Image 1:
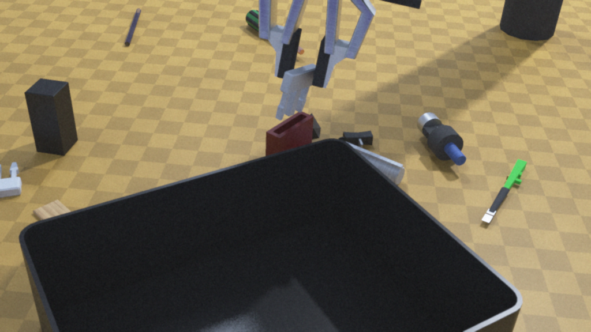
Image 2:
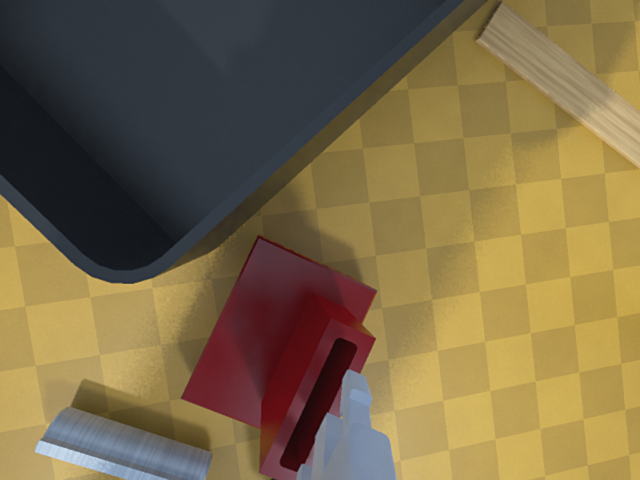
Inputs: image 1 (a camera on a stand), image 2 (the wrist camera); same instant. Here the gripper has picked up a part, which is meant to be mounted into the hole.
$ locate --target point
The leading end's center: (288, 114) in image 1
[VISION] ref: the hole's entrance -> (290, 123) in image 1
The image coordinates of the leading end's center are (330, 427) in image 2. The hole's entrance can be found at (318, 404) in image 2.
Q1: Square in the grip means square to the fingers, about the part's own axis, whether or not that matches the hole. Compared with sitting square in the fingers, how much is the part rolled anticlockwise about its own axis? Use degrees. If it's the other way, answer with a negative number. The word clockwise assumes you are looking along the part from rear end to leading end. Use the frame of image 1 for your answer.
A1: -24
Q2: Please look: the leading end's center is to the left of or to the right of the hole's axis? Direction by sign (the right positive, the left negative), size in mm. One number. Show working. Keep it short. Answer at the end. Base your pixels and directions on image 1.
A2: Leading end at (288, 114), hole at (290, 123)
Gap along the axis ≈ 6.3 mm
Pushed straight in, it lands at (288, 122)
Its miss has a component of 1.9 px to the left
Scale that way ≈ 1.35 px/mm
Offset = 1.9 / 1.35 = 1.4 mm
So: -1.4
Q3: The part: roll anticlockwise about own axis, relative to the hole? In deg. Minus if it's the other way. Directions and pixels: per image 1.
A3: 2
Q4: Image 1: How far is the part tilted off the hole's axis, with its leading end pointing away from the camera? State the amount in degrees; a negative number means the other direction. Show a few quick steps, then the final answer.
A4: If it were straight, the part would be seen about 60° from end-on
It's seen about 65° from end-on
Its rear end leans 65 - 60 = 5° further from the camera, so its leading end points nearer to the camera
So: -5
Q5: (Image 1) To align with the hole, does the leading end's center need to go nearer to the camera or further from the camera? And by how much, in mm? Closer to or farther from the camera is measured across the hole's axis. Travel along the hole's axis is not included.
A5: 2.6 mm nearer
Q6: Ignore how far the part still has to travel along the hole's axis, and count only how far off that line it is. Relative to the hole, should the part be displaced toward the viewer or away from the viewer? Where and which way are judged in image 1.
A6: Toward the viewer
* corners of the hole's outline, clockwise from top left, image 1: (272, 131), (301, 113), (307, 116), (279, 134)
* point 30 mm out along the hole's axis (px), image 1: (292, 87)
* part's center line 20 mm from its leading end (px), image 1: (296, 90)
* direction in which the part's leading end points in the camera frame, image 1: [-0.27, 0.83, 0.48]
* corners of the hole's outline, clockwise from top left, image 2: (337, 335), (359, 345), (300, 473), (277, 465)
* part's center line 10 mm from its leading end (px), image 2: (329, 459)
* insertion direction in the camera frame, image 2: [-0.14, -0.03, 0.99]
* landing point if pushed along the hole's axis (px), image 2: (326, 413)
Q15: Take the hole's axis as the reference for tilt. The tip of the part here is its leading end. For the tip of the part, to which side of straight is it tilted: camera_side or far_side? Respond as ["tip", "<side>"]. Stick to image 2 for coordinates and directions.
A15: ["tip", "camera_side"]
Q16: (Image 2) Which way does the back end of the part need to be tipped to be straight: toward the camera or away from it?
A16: The back end needs to be tipped toward the camera.
